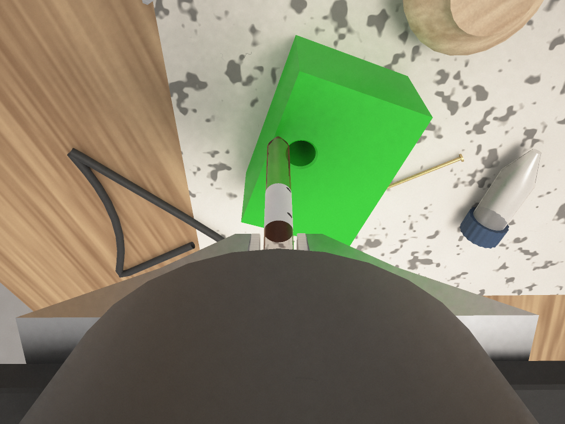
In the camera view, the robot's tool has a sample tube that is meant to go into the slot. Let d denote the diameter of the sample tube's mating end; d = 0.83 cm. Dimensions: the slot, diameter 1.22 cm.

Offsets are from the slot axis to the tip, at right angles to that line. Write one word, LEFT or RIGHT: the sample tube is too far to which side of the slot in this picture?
LEFT

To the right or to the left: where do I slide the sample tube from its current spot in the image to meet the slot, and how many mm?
To the right, 8.6 mm

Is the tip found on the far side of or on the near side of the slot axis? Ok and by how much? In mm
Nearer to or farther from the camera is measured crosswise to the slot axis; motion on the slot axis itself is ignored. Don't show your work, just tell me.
9.0 mm to the near side

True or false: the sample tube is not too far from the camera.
True

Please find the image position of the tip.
[278, 138]

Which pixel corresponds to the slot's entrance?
[300, 154]

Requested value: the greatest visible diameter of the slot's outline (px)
30

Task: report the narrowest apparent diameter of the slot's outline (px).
26

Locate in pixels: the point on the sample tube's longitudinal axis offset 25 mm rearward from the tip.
[278, 174]

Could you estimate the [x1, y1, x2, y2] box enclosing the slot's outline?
[285, 141, 315, 167]

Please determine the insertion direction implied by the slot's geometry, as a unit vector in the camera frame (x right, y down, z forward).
[-0.01, -0.65, 0.76]

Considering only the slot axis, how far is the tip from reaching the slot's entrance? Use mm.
1.6 mm

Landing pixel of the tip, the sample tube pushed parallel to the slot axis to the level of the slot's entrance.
[278, 136]
